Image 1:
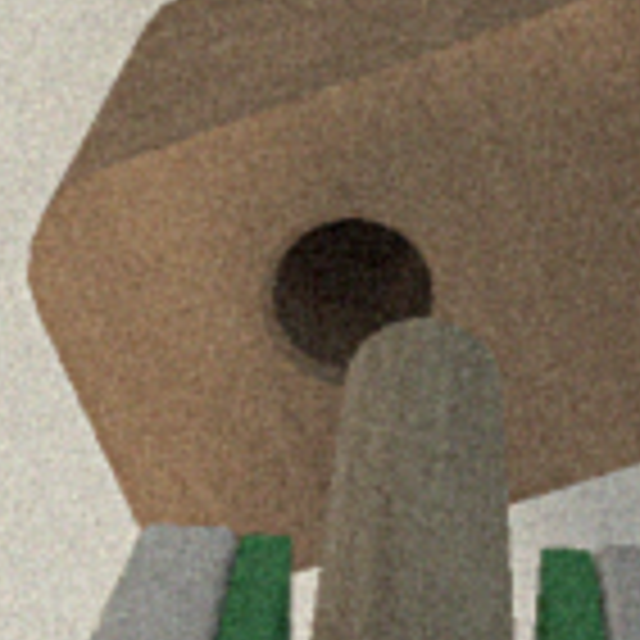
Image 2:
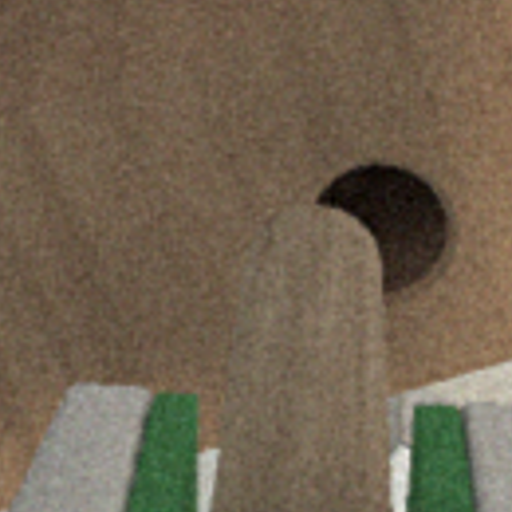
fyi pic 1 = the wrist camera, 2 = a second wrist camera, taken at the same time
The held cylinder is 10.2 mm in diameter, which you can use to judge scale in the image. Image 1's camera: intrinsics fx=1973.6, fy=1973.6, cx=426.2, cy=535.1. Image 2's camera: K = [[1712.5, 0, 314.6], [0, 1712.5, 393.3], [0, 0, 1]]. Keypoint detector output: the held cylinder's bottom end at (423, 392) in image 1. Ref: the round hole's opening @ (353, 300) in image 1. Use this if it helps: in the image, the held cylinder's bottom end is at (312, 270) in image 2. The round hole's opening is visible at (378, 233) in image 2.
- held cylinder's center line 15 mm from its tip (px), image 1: (419, 493)
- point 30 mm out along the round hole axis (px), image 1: (339, 485)
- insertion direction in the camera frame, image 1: [-0.01, -0.45, 0.89]
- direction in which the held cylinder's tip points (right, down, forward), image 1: [0.02, -0.45, 0.89]
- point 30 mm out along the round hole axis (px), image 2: (375, 402)
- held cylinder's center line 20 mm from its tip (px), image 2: (307, 391)
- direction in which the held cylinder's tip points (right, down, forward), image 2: [0.02, -0.45, 0.89]
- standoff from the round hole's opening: 12.3 mm
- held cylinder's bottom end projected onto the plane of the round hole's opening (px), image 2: (318, 211)
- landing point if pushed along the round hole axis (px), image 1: (422, 324)

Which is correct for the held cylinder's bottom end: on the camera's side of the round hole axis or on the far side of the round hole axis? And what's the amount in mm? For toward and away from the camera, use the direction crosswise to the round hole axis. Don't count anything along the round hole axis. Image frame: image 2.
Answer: 1.6 mm to the camera's side

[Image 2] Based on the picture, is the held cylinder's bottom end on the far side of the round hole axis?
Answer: no

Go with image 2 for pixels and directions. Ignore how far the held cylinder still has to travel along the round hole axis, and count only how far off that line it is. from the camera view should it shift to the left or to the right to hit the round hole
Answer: to the right
